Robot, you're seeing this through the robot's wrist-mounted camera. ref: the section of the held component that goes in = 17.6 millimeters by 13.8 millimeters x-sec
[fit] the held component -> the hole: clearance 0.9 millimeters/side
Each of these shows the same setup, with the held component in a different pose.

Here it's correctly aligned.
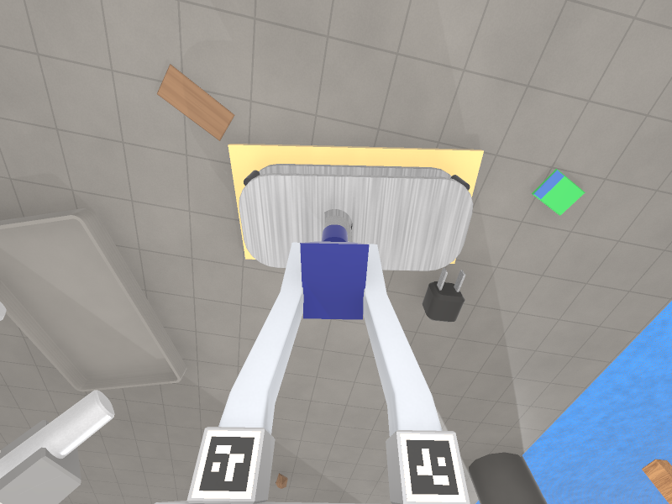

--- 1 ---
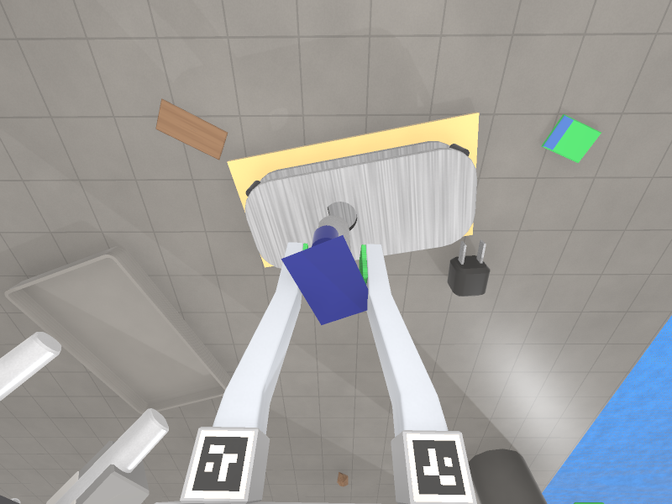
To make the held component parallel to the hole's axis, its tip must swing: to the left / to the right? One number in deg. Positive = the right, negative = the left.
0
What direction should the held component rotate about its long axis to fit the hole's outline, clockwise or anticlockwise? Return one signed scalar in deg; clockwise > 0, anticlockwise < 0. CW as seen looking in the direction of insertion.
13
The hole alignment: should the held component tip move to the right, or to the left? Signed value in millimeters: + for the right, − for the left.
3.9
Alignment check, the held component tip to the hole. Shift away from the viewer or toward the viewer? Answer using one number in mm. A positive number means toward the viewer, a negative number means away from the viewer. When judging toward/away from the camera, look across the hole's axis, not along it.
3.0
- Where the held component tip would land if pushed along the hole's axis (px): [333, 222]
